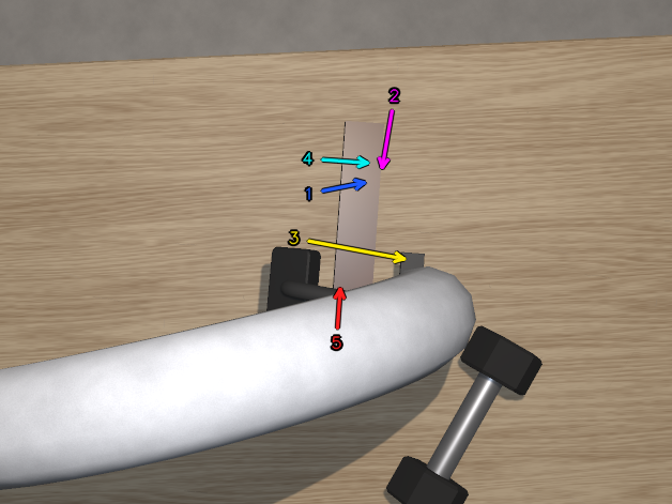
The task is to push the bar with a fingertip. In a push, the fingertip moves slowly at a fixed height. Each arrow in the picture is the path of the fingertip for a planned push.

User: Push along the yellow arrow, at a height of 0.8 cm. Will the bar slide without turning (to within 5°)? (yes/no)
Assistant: no
